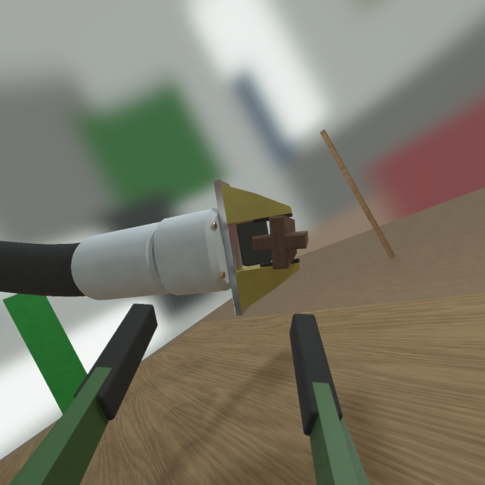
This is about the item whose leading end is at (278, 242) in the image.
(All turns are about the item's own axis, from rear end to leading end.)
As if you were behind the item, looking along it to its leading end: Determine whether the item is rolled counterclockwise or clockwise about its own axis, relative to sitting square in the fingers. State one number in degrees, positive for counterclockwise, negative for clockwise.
+5
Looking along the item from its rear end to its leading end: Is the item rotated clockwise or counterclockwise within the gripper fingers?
counterclockwise
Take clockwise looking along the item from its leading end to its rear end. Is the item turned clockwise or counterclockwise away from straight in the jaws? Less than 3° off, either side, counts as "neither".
clockwise
